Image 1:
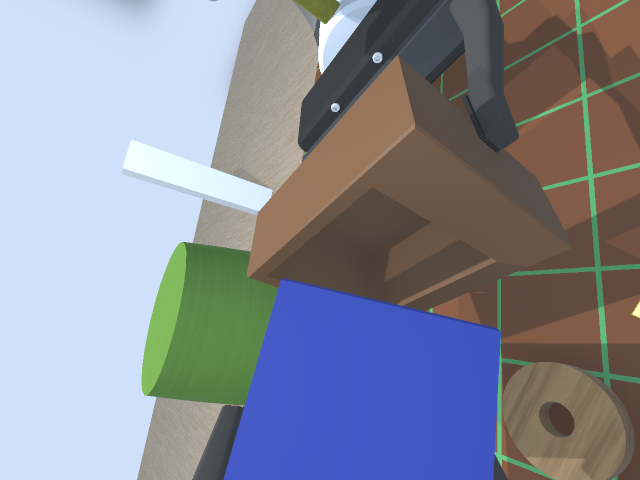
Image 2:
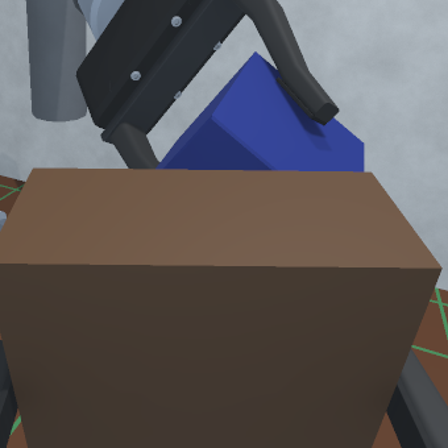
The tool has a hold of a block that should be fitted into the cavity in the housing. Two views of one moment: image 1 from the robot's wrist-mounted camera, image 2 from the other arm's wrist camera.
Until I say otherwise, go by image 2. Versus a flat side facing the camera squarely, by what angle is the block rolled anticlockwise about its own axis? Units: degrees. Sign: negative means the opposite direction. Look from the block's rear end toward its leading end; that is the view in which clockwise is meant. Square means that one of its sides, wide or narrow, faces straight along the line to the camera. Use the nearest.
+22
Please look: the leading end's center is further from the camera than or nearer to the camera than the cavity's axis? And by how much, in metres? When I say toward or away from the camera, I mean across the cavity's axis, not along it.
0.0007 m further
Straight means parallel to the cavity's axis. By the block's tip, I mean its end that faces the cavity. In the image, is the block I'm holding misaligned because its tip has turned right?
No
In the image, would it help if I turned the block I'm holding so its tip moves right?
Yes
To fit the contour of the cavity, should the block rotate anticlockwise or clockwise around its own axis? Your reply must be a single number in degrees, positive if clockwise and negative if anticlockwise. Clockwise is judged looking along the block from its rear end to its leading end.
+34
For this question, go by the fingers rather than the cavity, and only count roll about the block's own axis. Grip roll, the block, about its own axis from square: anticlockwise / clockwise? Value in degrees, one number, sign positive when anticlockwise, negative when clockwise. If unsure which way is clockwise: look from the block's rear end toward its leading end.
0
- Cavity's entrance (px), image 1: (376, 269)
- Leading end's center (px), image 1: (372, 317)
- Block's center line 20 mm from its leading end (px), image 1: (361, 378)
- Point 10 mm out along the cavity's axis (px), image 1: (378, 293)
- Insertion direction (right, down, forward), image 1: [0.02, -0.80, 0.60]
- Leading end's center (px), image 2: (226, 232)
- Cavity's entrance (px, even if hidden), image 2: (221, 272)
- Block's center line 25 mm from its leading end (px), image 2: (243, 190)
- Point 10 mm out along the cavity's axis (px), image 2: (218, 248)
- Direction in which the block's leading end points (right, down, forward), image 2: [-0.35, 0.43, -0.83]
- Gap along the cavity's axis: 0.0176 m
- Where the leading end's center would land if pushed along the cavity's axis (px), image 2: (233, 272)
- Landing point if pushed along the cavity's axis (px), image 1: (369, 273)
